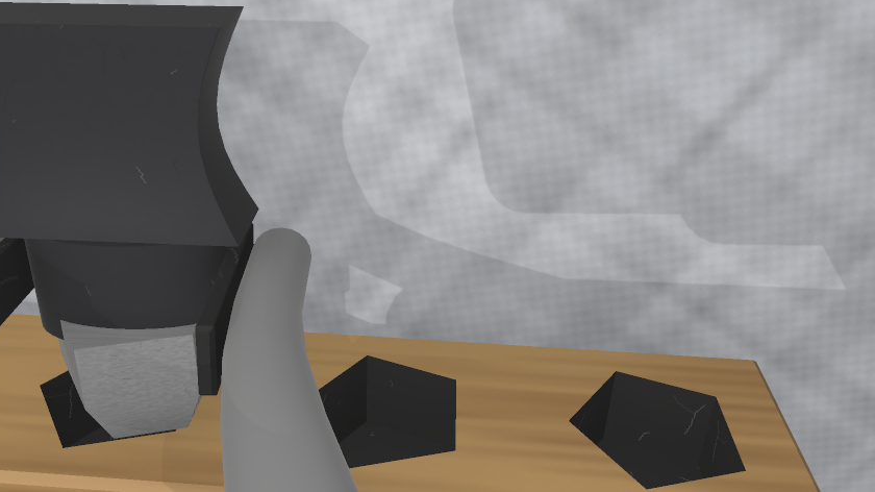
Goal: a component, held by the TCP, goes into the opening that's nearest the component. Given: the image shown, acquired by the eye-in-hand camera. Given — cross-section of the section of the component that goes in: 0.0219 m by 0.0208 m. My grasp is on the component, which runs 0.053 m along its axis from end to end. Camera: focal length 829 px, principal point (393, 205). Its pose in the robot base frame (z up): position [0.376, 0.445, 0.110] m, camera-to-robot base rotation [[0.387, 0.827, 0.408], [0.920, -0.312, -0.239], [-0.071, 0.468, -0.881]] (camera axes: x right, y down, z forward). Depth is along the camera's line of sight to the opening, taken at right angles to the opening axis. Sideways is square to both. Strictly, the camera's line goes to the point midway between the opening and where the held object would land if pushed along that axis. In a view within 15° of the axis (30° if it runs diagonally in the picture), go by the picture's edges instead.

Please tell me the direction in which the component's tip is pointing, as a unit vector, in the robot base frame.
[0.92, -0.39, 0.05]
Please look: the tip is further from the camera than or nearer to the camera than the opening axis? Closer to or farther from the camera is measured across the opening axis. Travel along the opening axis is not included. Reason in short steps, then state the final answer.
Tip at (152, 402), opening at (122, 391)
Gap along the axis ≈ 0.6 mm
Pushed straight in, it lands at (152, 405)
Its miss has a component of 20.3 px nearer to the camera
Scale that way ≈ 4.68 px/mm
Offset = 20.3 / 4.68 = 4.3 mm
Answer: nearer
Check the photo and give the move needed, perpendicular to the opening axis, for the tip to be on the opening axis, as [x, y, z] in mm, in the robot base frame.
[-2.1, -4.6, -2.4]
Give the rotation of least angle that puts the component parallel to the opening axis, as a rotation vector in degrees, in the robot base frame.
[1, 2, -1]
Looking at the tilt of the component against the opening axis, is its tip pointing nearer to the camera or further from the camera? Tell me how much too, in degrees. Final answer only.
3° nearer
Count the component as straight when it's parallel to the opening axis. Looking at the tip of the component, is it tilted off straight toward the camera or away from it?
Toward
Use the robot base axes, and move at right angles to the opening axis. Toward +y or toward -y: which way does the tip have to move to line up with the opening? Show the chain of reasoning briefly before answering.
Move to the right ≈ -3.6 mm, along [0.37, 0.83, -0.42]
Move further from the camera ≈ 4.3 mm, along [-0.17, -0.38, -0.91]
y: -3.6 × 0.83 + 4.3 × -0.38 = -4.6 mm
Answer: -y
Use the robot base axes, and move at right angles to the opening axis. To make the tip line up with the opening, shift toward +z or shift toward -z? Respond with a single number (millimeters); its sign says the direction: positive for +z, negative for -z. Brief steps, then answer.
Move to the right ≈ -3.6 mm, along [0.37, 0.83, -0.42]
Move further from the camera ≈ 4.3 mm, along [-0.17, -0.38, -0.91]
z: -3.6 × -0.42 + 4.3 × -0.91 = -2.4 mm
Answer: -2.4
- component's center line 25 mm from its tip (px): (127, 239)
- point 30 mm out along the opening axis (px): (91, 200)
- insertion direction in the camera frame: [-0.02, 0.88, 0.47]
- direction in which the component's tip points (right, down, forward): [0.00, 0.90, 0.43]
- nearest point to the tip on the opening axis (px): (122, 387)
